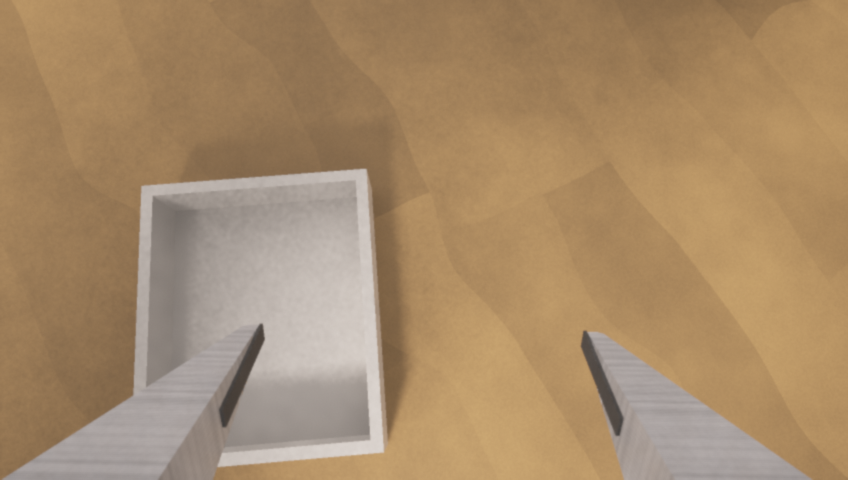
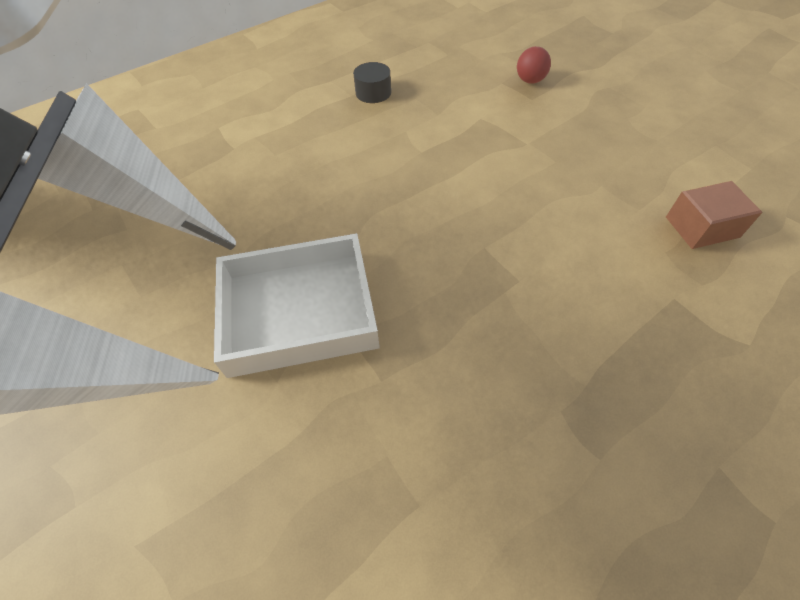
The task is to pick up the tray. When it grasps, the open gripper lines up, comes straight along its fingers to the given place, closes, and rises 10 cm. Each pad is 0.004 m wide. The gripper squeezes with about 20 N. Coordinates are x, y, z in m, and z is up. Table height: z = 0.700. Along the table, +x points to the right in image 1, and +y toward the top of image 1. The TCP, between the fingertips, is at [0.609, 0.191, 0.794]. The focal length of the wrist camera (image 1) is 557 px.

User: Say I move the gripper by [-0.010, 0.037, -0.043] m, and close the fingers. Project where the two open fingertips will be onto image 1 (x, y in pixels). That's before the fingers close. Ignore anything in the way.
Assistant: [278, 215] and [499, 219]

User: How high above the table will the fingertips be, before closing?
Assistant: 0.052 m

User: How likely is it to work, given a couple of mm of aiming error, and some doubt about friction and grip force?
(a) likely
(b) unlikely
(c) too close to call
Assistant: b
